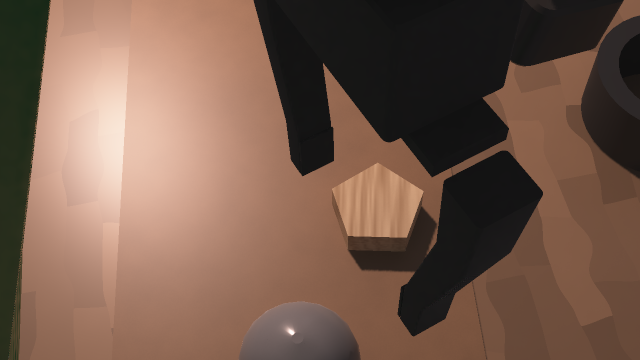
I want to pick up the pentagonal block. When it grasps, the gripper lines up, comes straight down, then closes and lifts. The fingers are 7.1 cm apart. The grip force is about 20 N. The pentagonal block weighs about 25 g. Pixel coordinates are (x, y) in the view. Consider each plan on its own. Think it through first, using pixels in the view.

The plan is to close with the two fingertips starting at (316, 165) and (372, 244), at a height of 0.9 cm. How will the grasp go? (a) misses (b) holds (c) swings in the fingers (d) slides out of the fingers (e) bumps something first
Way in: a finger hits the pentagonal block at (376, 237).
Answer: e

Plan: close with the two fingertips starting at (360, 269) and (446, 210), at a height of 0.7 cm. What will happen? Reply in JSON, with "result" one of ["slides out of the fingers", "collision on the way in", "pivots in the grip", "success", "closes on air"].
Way in: clear.
The fingers overlap it by 1.0 cm from their tips.
They meet a corner or a slope.
That's too steep for friction to hold.
Answer: {"result": "slides out of the fingers"}

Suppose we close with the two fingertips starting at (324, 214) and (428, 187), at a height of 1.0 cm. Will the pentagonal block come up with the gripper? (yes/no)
Way in: clear.
The fingers overlap it by 0.8 cm from their tips.
Width at the pads: 5.5 cm
Once gripped, the pads press on it head-on.
Weight: about 25 g
Center of mass: (377, 210), 0.6 cm horizontally from the middle of where it's gripped
The pads can hold that.
Answer: yes

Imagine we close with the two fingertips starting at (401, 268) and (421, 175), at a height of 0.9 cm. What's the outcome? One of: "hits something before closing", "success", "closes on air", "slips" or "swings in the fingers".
Way in: clear.
The fingers overlap it by 0.9 cm from their tips.
Width at the pads: 4.2 cm
Once gripped, the pads press on it about 20° from head-on.
Weight: about 25 g
Center of mass: (377, 210), 2.2 cm horizontally from the middle of where it's gripped
The pads can hold that.
Answer: success

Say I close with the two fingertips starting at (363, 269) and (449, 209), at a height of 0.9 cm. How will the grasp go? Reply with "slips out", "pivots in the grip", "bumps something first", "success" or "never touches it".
Way in: clear.
The fingers overlap it by 0.9 cm from their tips.
They meet a corner or a slope.
That's too steep for friction to hold.
Answer: slips out
